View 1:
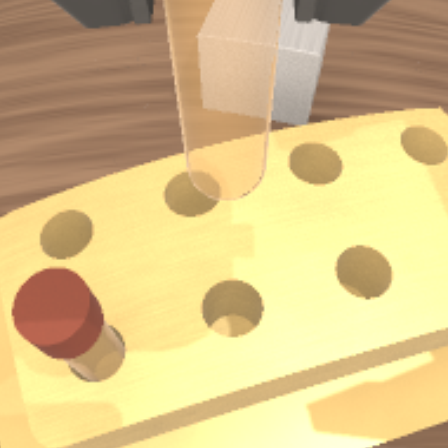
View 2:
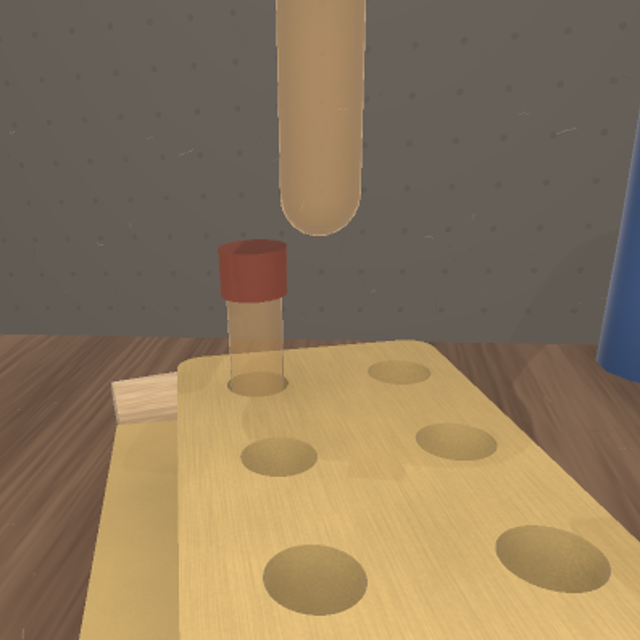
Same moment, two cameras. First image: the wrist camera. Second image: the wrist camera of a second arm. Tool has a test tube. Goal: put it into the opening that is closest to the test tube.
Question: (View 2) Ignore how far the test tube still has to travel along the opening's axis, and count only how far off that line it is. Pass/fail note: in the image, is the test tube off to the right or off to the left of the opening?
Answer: Off to the right
